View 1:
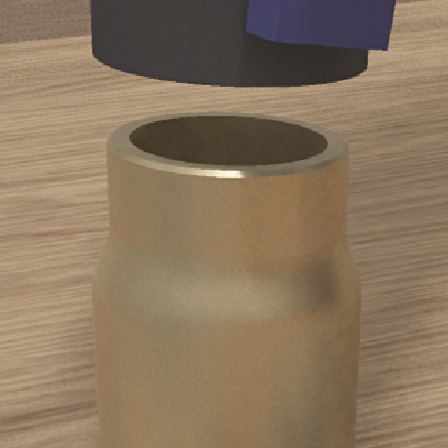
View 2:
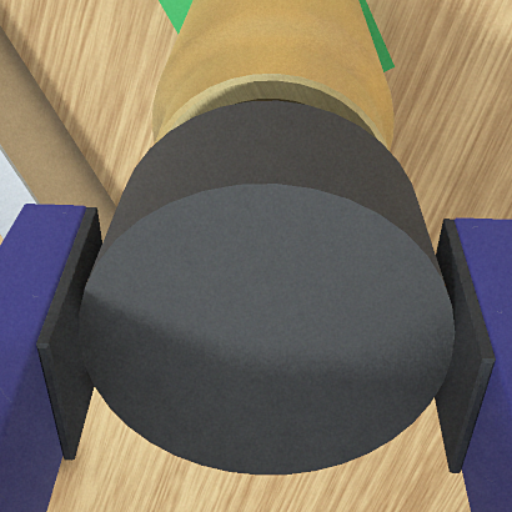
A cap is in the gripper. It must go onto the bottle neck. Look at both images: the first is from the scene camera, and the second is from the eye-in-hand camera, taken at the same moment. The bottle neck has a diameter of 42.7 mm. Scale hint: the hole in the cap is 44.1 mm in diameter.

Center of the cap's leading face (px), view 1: (233, 58)
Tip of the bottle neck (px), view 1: (230, 139)
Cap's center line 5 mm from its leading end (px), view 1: (233, 29)
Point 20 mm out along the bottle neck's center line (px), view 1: (230, 26)
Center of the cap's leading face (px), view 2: (269, 242)
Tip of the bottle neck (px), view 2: (270, 193)
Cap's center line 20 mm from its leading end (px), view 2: (266, 324)
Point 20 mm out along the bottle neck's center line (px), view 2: (268, 259)
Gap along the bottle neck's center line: 14.5 mm
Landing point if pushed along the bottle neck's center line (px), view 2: (270, 197)
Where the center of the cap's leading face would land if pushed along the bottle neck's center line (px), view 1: (233, 138)

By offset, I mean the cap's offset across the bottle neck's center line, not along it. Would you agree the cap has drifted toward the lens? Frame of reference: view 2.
No

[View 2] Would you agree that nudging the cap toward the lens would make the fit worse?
No

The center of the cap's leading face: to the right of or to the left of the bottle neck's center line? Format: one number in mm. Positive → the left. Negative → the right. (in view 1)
-0.5
